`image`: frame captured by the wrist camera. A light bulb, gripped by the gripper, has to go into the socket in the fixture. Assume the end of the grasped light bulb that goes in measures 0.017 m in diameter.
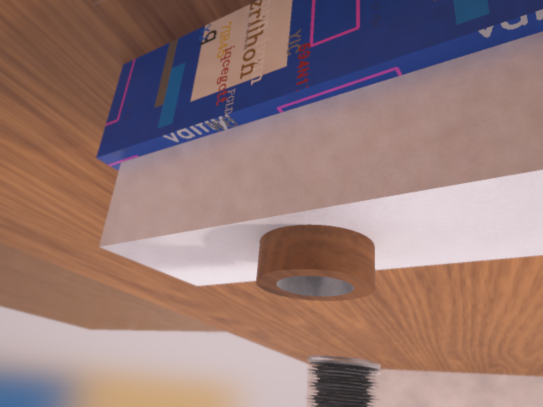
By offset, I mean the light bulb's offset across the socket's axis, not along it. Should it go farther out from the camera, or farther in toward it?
Farther in toward the camera, 7.3 mm.
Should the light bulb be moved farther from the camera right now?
No
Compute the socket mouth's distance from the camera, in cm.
10.3 cm
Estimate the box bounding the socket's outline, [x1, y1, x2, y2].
[276, 275, 353, 296]
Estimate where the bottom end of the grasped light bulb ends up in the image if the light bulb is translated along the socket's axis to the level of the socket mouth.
x=344, y=296
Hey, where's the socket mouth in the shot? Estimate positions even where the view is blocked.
x=314, y=286
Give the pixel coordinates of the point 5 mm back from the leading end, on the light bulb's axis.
x=342, y=383
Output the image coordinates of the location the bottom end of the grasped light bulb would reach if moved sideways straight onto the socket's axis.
x=312, y=353
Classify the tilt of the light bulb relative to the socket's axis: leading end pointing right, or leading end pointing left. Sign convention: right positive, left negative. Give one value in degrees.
1
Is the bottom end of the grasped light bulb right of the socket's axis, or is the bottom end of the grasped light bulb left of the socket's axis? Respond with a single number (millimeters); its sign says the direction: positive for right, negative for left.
6.9
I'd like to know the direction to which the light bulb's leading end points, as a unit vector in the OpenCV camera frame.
[0.10, -0.92, 0.38]
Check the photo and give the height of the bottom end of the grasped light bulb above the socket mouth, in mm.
14.6
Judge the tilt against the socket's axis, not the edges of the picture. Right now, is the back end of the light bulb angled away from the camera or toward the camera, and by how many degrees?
Away from the camera, 2 degrees
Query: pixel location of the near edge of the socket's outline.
x=313, y=275
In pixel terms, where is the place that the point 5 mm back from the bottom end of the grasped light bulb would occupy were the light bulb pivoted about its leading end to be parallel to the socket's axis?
x=343, y=383
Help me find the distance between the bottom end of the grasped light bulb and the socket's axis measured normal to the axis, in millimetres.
10.0
